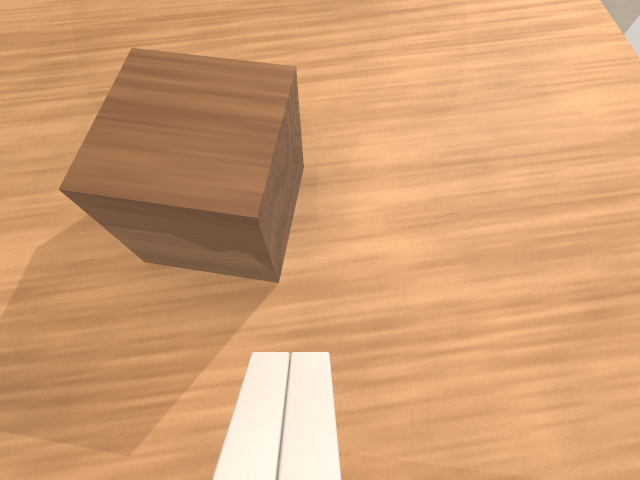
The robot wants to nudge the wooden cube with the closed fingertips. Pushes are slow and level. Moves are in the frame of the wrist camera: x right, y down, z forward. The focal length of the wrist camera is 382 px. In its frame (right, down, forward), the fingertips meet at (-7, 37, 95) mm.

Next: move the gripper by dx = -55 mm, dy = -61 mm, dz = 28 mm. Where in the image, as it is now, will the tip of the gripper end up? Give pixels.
(126, 165)

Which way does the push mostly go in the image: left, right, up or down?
up

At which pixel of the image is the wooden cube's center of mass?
(211, 175)

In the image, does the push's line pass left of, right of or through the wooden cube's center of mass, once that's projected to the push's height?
Left of it

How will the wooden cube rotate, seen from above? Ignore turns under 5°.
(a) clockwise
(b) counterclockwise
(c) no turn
a
